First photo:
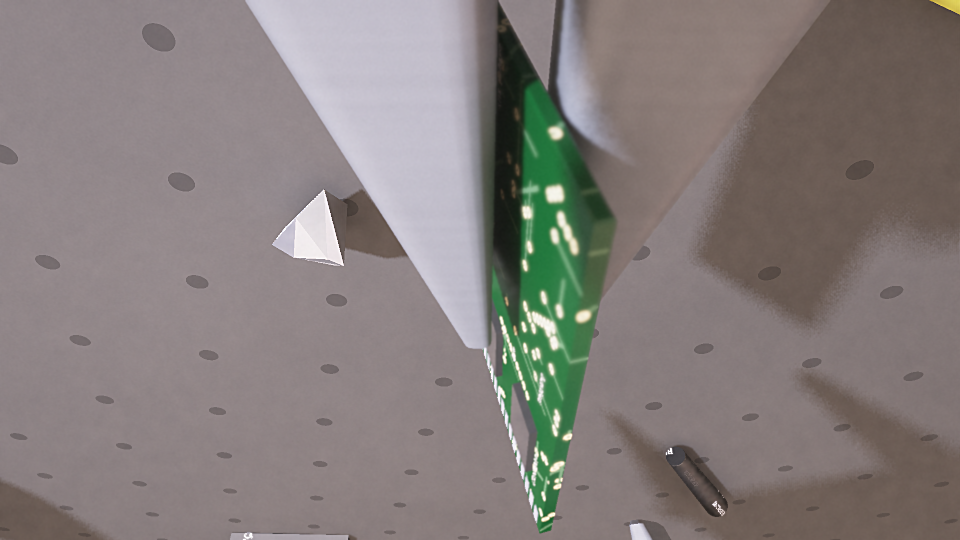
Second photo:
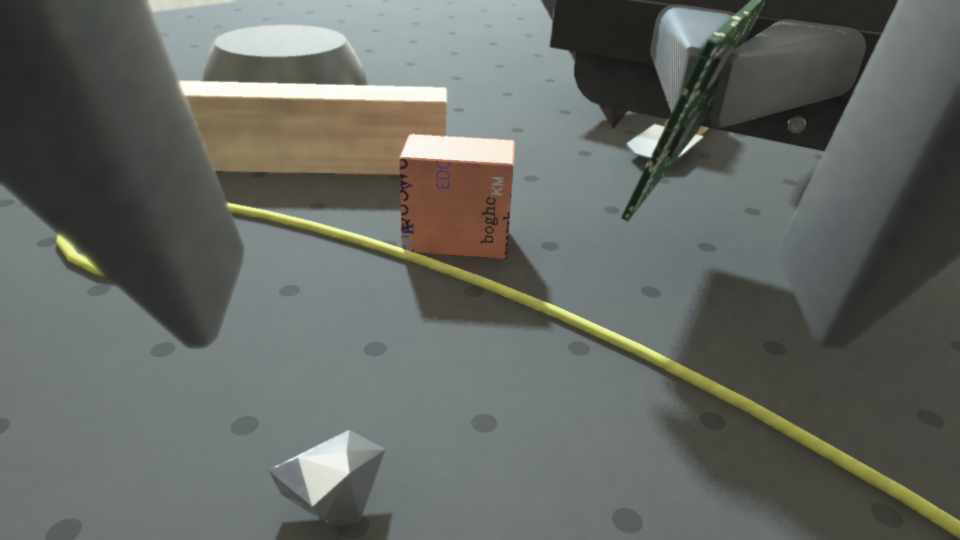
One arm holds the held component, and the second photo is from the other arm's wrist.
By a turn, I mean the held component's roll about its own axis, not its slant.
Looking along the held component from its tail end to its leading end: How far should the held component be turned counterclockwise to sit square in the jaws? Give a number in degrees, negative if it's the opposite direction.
-14

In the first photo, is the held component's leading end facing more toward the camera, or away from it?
Away

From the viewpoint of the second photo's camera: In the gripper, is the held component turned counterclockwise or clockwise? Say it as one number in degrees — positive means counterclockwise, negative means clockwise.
-14

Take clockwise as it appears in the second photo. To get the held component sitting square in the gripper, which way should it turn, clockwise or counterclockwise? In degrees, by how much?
Counterclockwise, 14 degrees

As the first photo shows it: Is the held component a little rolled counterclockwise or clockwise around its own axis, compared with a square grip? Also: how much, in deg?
Counterclockwise, 14 degrees
